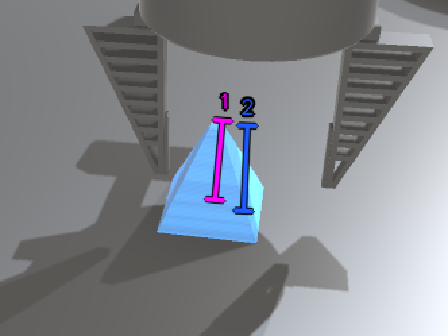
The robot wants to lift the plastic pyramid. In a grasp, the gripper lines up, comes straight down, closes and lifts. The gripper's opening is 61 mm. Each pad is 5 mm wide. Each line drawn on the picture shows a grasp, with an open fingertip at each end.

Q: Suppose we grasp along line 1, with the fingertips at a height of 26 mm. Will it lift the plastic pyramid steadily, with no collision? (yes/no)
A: yes
